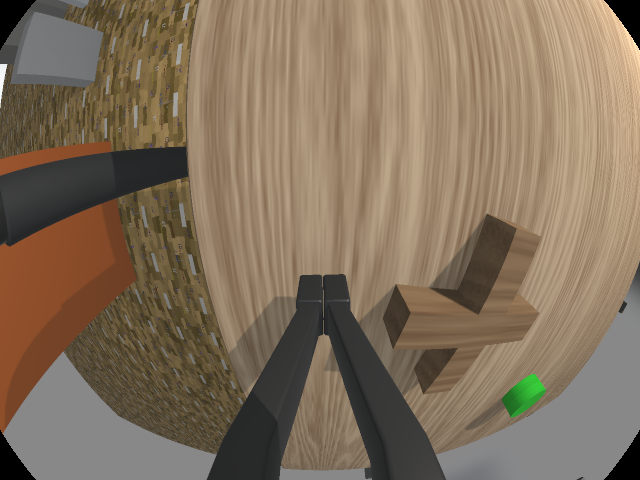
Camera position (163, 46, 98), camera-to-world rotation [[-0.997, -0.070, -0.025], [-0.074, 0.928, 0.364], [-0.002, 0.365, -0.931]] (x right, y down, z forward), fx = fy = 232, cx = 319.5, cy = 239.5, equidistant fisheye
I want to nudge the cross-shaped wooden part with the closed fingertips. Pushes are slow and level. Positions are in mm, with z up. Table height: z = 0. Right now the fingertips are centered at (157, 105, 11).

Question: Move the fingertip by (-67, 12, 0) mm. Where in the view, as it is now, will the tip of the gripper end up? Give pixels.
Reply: (444, 312)

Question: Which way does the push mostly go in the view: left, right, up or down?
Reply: right

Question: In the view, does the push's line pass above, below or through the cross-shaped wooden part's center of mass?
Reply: Through it

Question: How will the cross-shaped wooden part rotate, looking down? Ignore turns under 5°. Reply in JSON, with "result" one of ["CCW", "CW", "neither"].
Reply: {"result": "neither"}

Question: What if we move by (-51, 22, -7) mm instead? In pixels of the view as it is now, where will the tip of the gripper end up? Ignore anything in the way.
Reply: (410, 319)

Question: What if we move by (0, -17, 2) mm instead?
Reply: (326, 260)

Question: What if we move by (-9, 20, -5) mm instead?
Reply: (336, 319)
